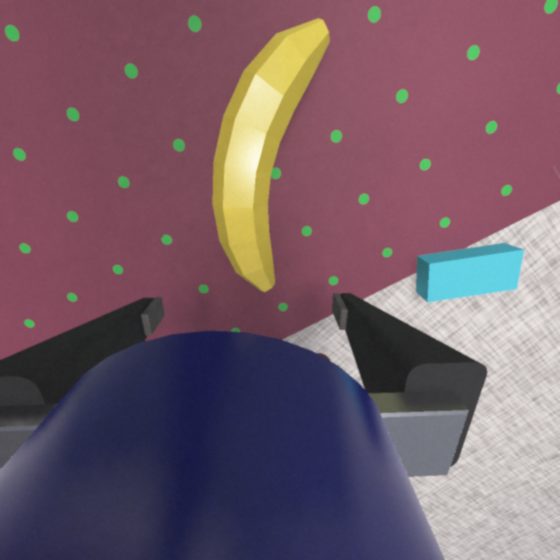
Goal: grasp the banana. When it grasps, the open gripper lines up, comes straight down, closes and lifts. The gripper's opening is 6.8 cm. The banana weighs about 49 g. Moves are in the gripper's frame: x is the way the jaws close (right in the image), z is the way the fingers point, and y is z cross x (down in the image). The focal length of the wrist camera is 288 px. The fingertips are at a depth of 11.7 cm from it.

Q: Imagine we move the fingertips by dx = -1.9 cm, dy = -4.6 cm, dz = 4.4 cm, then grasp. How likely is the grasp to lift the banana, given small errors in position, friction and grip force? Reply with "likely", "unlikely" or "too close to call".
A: too close to call
